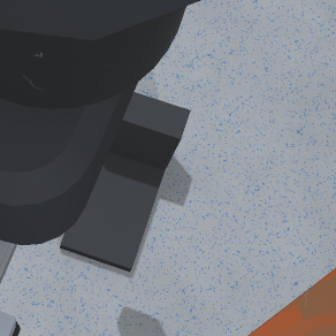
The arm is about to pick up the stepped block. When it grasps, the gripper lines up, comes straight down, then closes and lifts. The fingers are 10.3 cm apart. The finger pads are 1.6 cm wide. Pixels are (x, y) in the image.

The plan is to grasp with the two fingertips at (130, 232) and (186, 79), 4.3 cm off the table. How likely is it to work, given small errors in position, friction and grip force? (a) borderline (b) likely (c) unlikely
b
